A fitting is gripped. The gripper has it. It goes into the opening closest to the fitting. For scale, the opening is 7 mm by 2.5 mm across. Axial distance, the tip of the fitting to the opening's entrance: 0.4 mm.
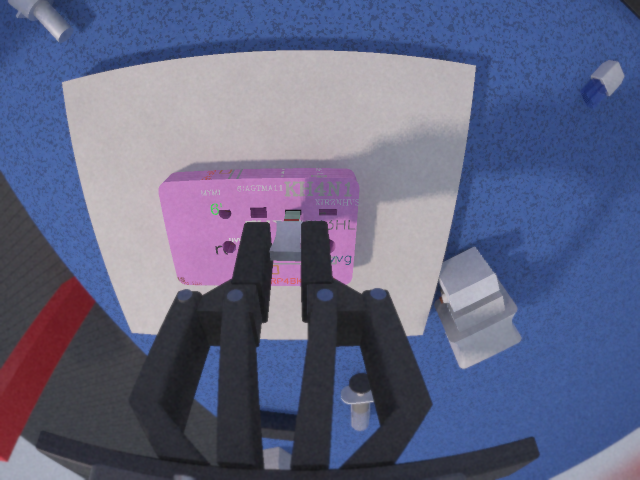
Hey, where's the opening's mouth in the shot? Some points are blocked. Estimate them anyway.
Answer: x=293, y=212

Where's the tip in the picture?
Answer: x=293, y=212

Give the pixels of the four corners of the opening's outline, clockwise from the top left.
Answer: x=285, y=209, x=301, y=209, x=301, y=214, x=285, y=214

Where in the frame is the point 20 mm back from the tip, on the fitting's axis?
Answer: x=288, y=237

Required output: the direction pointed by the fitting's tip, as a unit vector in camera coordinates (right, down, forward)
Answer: [0.04, -0.57, 0.82]

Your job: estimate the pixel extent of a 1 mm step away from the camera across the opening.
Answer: 2.0

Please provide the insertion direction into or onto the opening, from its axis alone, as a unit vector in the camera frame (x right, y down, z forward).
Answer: [-0.02, -0.52, 0.85]

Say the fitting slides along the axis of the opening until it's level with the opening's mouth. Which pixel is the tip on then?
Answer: x=293, y=212

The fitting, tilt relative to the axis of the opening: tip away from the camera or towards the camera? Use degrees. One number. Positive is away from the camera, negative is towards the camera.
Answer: -3

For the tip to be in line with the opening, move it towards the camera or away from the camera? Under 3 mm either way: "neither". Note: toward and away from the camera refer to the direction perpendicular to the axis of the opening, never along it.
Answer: neither

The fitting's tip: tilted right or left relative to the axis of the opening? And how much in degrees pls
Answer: 3 degrees right

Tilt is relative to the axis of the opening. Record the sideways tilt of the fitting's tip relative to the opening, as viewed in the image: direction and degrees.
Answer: Right, 3°
